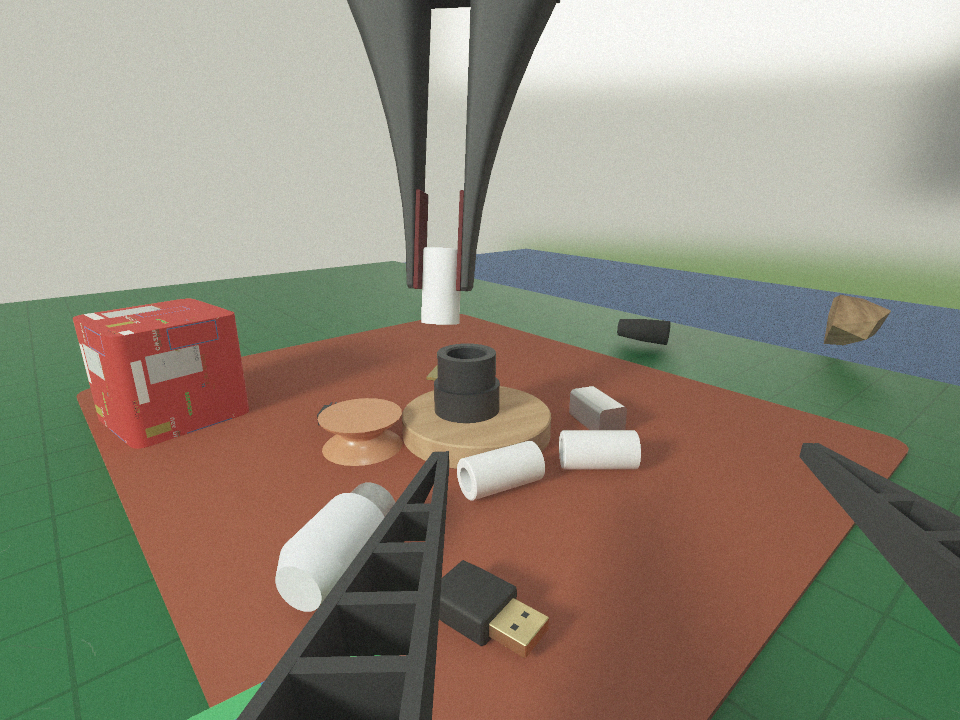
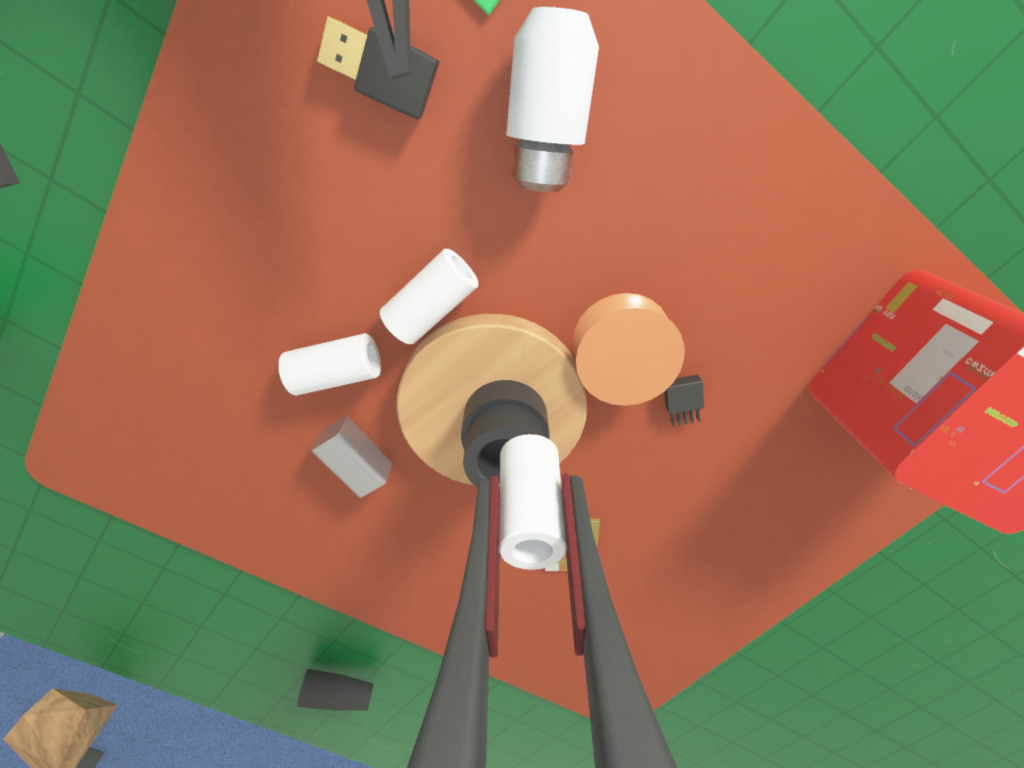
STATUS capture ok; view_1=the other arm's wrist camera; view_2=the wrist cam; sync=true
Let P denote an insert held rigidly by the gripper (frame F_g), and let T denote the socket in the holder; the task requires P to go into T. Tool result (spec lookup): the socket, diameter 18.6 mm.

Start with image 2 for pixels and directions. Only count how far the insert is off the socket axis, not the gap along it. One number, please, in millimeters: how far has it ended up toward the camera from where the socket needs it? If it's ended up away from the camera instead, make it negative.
+16.9 mm
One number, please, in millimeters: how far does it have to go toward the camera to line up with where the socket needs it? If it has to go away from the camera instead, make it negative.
-16.9 mm
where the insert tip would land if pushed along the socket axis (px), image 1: [441, 362]
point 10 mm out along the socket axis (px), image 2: [504, 482]
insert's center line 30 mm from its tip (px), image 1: [442, 253]
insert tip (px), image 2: [529, 455]
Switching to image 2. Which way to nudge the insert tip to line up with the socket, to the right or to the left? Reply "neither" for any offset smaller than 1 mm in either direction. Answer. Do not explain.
left
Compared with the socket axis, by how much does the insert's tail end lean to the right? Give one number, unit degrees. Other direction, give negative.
0
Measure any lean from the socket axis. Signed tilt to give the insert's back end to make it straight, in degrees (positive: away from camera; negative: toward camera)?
-11°
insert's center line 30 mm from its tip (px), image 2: [532, 544]
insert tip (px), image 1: [440, 322]
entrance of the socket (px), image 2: [504, 463]
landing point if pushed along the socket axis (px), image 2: [527, 420]
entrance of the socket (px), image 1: [466, 352]
